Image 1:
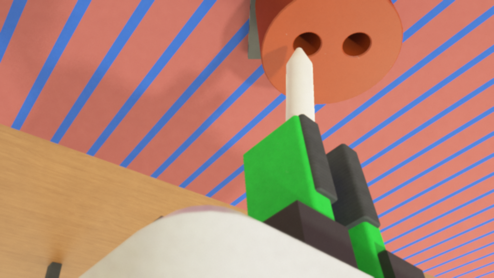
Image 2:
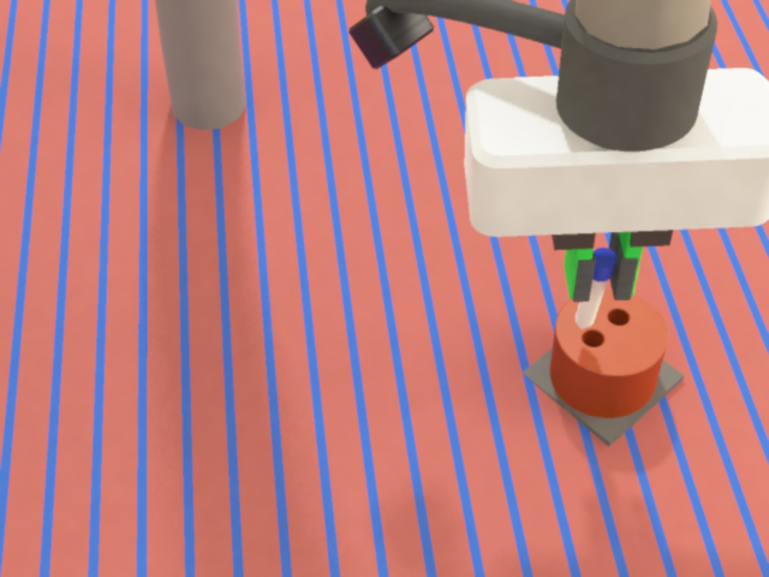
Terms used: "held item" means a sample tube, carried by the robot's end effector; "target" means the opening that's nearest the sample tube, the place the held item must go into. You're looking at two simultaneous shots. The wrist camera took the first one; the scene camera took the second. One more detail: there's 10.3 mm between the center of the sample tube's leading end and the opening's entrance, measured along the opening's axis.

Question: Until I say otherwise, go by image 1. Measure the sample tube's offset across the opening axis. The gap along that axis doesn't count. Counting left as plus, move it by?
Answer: -4 mm

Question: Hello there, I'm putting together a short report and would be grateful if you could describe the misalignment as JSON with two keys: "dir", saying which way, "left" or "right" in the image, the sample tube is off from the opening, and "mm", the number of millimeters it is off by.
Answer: {"dir": "left", "mm": 4}

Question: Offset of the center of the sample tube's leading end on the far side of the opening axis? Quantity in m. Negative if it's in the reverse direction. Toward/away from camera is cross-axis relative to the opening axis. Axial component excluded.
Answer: -0.006

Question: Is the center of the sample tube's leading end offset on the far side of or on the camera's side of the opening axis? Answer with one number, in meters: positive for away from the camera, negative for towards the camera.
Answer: -0.006

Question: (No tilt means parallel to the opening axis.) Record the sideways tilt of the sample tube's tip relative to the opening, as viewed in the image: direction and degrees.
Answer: Right, 8.3°

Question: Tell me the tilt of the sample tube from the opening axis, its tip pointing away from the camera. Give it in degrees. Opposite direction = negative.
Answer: -6.6

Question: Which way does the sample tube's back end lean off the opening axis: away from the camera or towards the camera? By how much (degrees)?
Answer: 6.6 deg away
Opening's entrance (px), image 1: (307,45)
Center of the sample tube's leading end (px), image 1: (299,49)
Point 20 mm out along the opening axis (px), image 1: (314,74)
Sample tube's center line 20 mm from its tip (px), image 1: (299,87)
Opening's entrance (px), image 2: (593,338)
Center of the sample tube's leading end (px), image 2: (581,327)
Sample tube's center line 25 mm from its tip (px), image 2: (589,304)
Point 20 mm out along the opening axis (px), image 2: (597,314)
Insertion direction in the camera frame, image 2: [0.03, 0.65, 0.76]
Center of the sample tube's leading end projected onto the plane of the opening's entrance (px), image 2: (580,338)
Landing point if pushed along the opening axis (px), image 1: (295,35)

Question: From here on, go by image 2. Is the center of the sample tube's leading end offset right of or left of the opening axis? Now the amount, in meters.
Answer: 0.007 m left

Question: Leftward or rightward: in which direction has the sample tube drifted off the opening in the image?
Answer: Leftward

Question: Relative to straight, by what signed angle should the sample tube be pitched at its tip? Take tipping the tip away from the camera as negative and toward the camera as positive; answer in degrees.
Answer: +9.7°

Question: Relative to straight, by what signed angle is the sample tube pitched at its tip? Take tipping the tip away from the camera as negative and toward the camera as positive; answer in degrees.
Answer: -9.7°

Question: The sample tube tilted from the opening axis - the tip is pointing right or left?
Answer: Left

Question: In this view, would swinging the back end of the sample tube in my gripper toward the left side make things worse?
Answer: No
